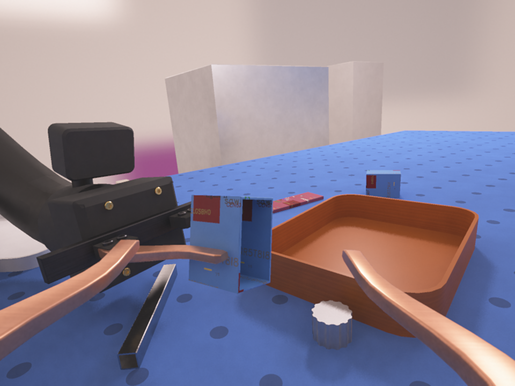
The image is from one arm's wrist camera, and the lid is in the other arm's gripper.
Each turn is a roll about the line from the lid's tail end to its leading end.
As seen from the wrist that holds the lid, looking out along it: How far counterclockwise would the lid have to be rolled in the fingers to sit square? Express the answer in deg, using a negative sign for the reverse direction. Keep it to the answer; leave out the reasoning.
-17
